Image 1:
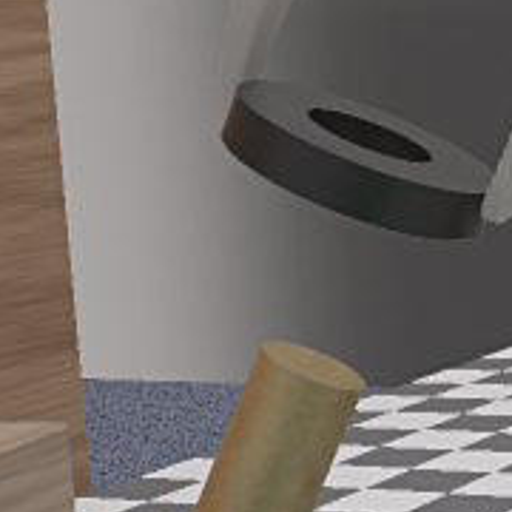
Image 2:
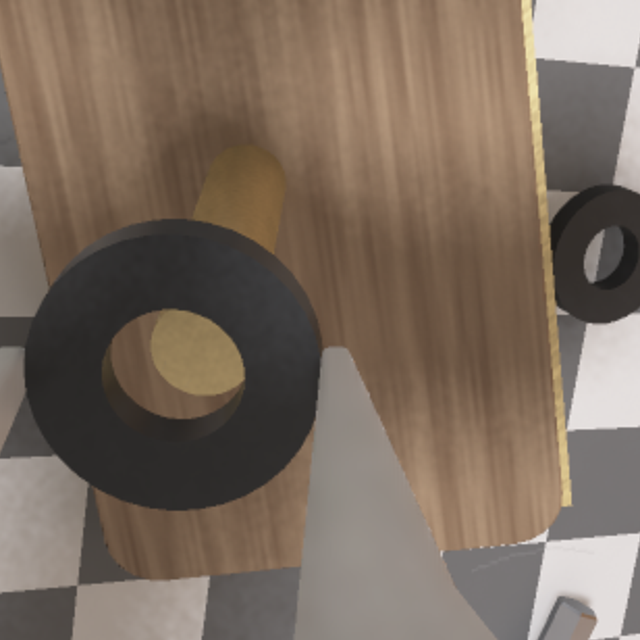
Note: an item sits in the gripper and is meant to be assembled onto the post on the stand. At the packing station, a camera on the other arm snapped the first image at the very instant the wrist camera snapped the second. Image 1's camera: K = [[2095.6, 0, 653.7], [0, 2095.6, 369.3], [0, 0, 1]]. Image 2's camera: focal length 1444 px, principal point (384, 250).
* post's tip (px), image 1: (313, 365)
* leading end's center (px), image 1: (352, 183)
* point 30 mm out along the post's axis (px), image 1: (427, 89)
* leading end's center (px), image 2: (179, 355)
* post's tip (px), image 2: (203, 348)
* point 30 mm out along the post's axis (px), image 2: (164, 498)
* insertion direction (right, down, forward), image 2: [0.00, -0.36, 0.93]
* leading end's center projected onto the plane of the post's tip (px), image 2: (204, 271)
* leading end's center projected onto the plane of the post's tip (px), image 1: (274, 373)
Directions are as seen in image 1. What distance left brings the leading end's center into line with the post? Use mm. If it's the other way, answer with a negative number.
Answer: -3.2
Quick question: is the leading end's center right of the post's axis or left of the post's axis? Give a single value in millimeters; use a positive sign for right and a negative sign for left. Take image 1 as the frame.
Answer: -3.2
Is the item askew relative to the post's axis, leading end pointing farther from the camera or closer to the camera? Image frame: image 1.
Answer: farther
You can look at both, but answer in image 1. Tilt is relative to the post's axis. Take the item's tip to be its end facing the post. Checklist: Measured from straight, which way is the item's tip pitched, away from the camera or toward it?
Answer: The tip is pitched 3° away from the camera.
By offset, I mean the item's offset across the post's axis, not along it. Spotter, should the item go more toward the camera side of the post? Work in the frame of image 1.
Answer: No
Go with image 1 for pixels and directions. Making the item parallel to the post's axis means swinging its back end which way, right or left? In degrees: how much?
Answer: 2 deg right
